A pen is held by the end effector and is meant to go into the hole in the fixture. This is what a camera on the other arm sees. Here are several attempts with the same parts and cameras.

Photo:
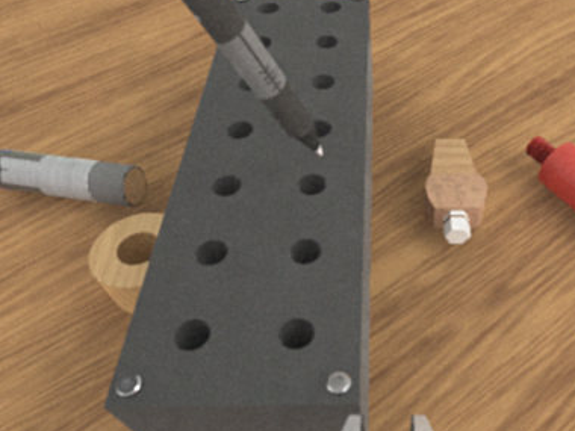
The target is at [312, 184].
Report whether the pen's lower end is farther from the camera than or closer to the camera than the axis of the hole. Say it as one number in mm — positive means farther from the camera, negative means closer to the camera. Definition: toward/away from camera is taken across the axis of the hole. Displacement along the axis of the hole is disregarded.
0.0
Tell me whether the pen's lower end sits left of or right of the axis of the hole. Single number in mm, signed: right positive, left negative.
+4.6
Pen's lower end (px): [321, 154]
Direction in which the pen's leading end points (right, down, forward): [0.36, 0.42, 0.83]

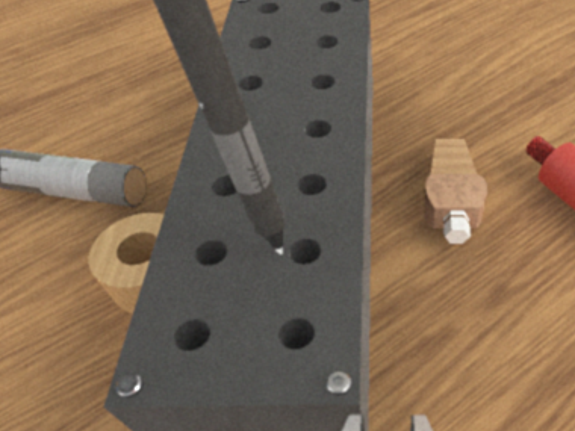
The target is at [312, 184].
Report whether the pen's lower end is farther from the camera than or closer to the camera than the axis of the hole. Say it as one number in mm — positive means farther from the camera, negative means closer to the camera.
-26.9
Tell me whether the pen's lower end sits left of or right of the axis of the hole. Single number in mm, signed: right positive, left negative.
-14.6
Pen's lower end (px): [280, 253]
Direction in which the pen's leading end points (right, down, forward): [0.09, 0.58, 0.81]

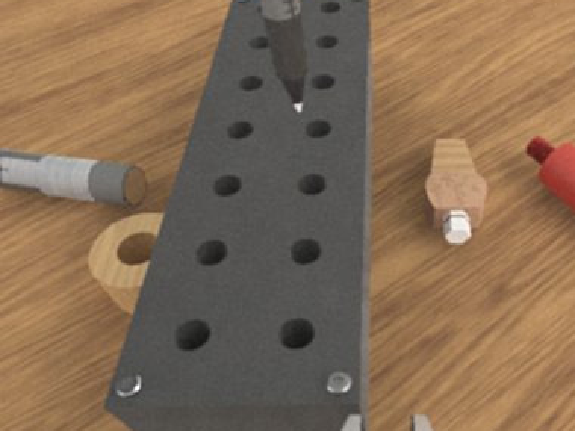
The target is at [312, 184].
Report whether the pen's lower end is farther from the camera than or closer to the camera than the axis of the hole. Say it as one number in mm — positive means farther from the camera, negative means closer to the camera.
0.0
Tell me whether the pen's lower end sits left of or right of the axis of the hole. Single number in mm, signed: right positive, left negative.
0.0
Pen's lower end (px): [299, 111]
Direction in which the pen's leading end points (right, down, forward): [0.01, 0.57, 0.82]

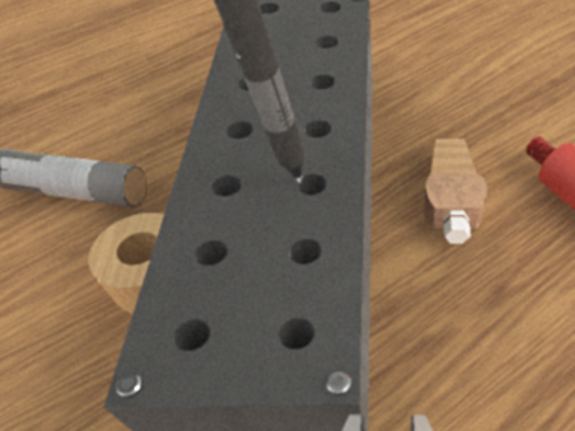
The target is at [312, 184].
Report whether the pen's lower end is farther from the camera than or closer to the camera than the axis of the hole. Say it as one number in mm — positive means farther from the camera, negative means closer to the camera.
+2.2
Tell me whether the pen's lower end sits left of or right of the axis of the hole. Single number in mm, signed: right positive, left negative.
-3.9
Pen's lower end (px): [299, 181]
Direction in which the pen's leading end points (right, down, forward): [0.06, 0.42, 0.91]

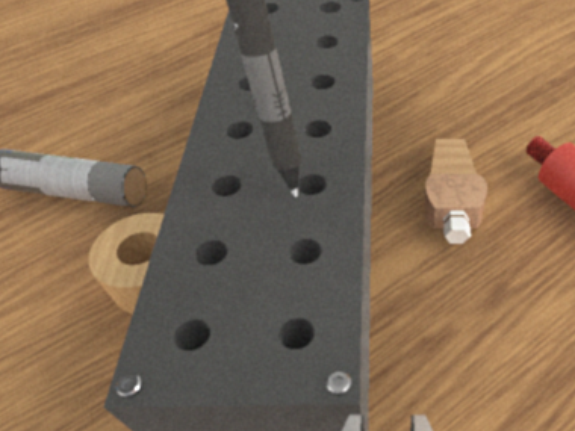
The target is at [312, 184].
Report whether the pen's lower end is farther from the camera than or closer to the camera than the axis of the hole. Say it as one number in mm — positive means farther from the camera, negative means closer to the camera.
-5.1
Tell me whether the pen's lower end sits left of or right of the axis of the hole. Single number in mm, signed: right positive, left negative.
-6.2
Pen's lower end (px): [295, 195]
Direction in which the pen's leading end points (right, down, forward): [0.08, 0.68, 0.73]

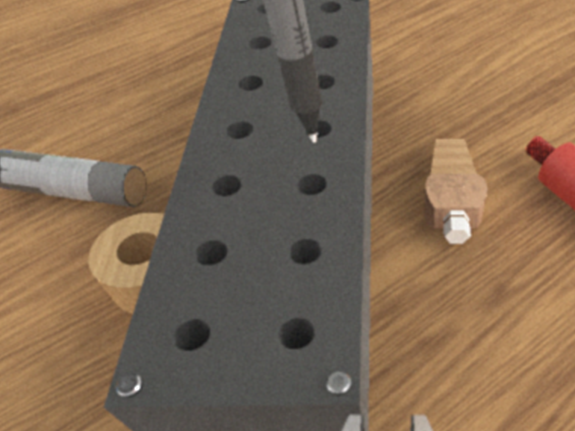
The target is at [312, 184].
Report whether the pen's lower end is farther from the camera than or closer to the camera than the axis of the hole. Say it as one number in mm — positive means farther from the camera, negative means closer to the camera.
-2.3
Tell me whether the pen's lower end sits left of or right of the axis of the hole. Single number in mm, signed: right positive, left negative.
+3.0
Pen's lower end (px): [314, 141]
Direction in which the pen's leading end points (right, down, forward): [0.07, 0.58, 0.81]

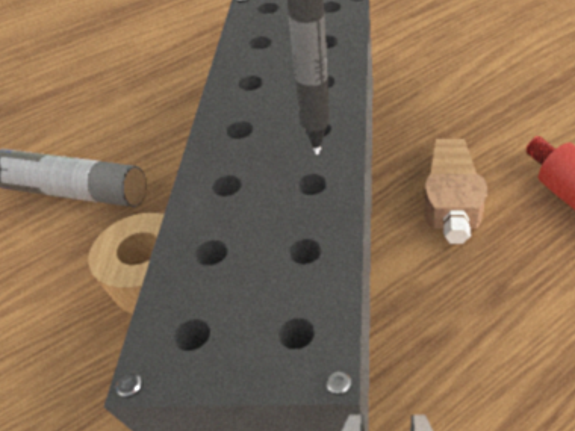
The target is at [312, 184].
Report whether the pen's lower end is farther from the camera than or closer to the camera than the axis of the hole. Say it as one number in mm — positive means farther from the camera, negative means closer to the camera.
+7.4
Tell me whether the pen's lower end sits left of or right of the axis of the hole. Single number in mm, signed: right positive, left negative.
+3.4
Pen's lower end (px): [317, 153]
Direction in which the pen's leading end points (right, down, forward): [-0.05, 0.55, 0.83]

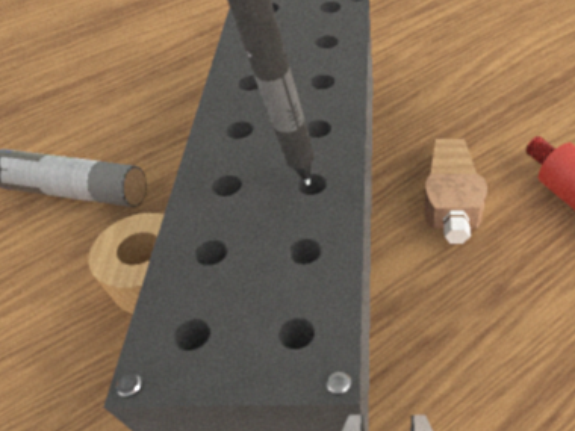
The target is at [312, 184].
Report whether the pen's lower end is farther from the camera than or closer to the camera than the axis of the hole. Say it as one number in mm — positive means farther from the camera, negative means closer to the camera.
+0.6
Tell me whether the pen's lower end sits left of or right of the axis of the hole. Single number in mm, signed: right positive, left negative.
-1.3
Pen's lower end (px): [308, 183]
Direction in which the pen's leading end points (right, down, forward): [0.06, 0.44, 0.90]
